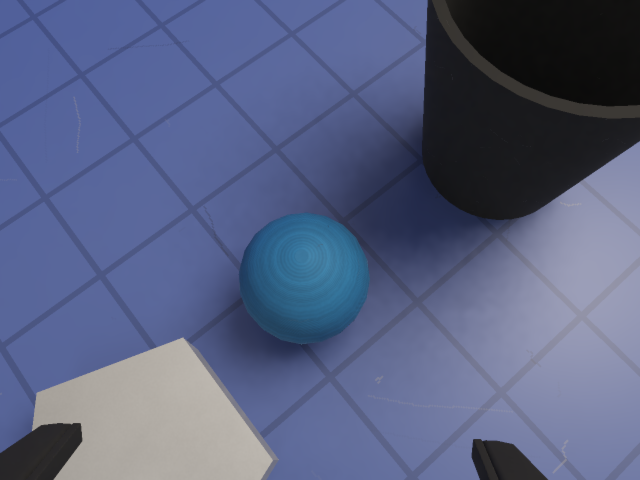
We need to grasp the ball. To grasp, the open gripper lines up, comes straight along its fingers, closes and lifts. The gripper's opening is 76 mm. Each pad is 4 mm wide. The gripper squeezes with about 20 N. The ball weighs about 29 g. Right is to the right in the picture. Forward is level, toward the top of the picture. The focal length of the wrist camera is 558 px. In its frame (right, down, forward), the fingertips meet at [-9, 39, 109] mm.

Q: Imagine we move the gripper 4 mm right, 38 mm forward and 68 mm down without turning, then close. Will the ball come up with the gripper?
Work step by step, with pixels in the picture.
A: Open fingertips: [194, 320] and [422, 328]
Their height above the table: 26 mm
Way in: clear.
The fingers overlap it by 7 mm from their tips.
They only catch its edge, so the first finger pushes it aside.
Answer: No.
